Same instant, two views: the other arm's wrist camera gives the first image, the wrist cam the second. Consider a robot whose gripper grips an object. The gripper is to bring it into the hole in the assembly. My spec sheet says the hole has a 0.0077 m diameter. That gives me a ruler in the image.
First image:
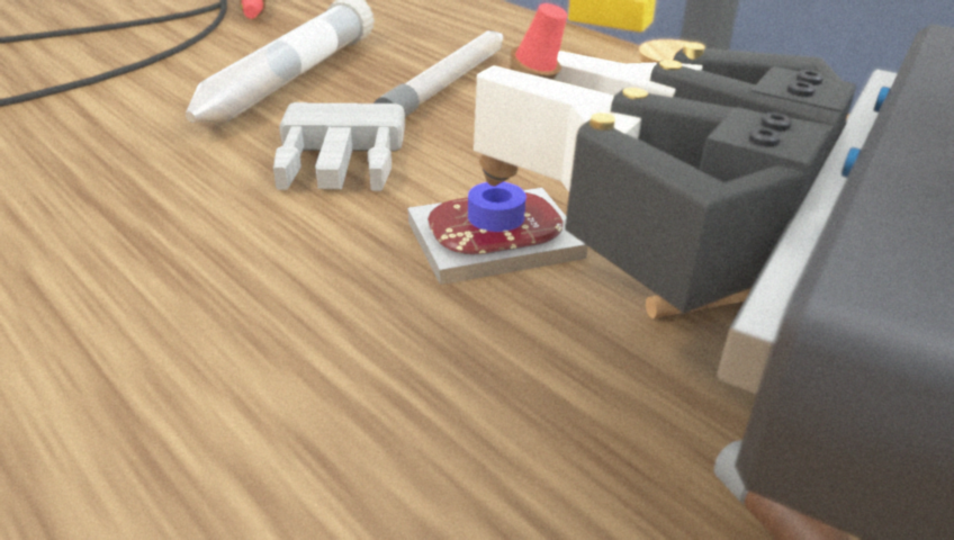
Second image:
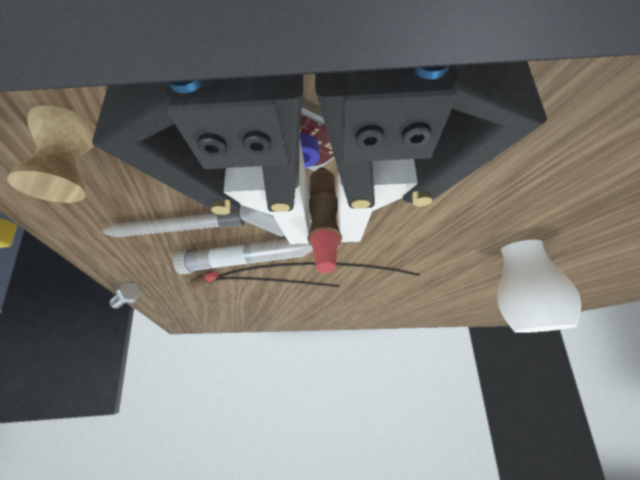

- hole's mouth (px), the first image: (497, 195)
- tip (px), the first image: (492, 182)
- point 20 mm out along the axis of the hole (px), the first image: (499, 121)
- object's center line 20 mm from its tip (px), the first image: (517, 112)
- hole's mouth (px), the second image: (301, 158)
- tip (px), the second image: (321, 169)
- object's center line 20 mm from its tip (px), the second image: (323, 208)
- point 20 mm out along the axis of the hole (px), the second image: (302, 202)
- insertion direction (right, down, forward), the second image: [-0.05, -0.93, 0.36]
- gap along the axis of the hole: 8.0 mm
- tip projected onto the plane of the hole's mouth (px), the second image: (320, 152)
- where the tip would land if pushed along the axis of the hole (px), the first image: (491, 211)

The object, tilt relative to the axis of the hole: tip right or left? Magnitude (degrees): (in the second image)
1° right

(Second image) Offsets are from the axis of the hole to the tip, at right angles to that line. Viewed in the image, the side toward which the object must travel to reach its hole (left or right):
Left

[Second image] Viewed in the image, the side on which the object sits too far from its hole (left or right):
Right

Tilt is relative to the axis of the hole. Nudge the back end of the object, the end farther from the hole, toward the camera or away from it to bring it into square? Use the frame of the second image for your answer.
Away from it

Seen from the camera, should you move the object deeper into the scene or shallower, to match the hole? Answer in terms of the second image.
Deeper

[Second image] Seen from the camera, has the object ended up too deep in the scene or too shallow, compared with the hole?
Too shallow

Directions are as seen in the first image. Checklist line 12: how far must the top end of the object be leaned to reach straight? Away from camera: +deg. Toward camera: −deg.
8°

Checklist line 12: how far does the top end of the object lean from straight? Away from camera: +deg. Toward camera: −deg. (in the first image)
-8°
